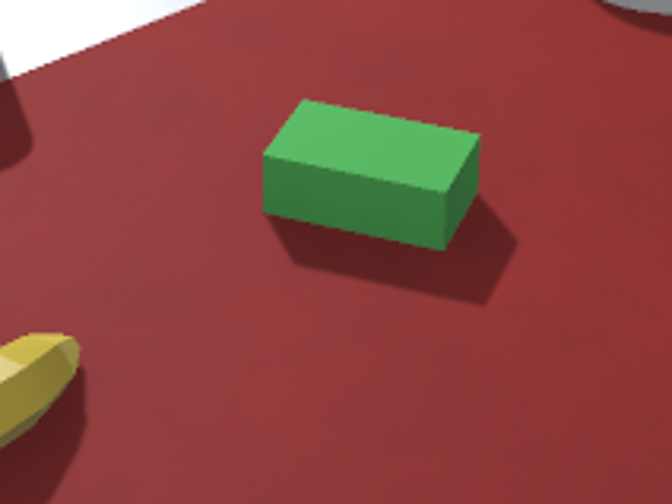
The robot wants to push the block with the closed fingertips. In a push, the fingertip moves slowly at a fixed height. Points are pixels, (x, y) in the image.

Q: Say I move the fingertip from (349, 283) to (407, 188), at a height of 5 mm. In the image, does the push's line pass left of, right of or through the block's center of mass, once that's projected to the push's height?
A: Right of it

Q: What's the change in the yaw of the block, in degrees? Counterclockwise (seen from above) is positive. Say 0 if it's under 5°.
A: 34
